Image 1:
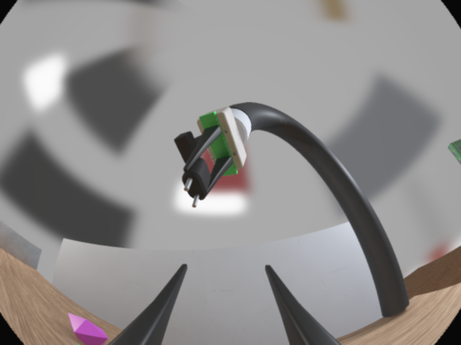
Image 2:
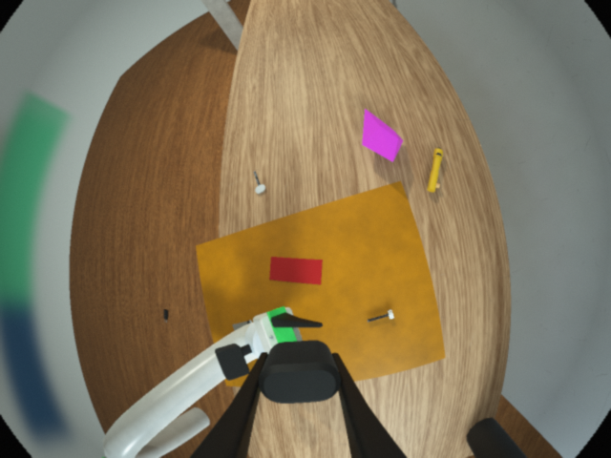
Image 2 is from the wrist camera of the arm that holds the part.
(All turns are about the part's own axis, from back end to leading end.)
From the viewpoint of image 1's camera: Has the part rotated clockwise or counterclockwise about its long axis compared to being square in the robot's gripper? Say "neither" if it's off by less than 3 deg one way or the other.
clockwise
